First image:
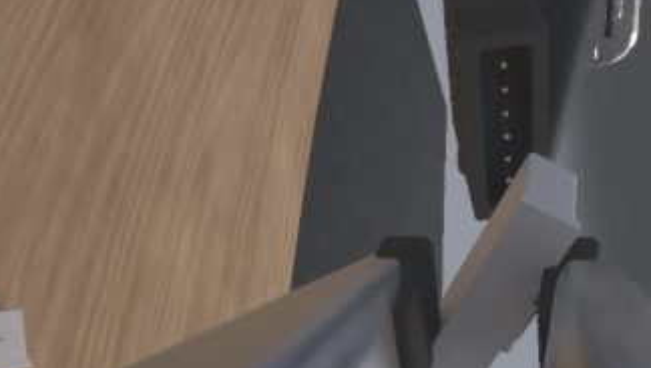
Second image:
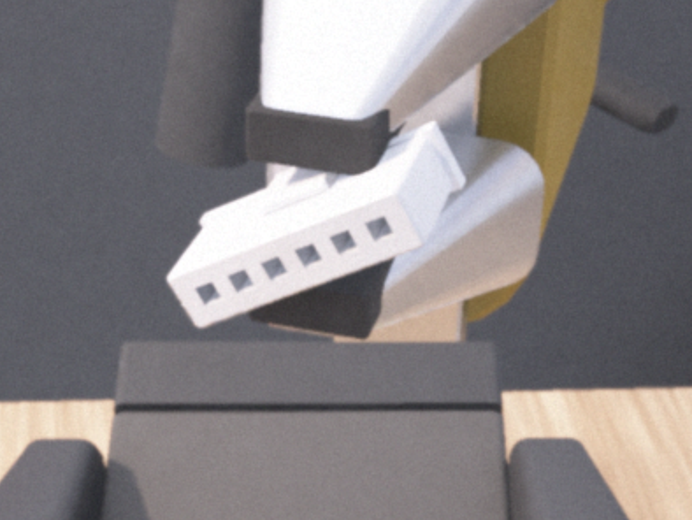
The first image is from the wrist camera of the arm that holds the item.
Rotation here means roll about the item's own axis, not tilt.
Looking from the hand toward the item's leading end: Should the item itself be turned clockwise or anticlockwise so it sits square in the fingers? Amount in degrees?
Anticlockwise, 31°
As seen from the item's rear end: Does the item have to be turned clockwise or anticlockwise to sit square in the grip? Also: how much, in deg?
Anticlockwise, 31°
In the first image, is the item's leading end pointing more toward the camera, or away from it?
Away
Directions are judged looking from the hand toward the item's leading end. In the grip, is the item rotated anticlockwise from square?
No
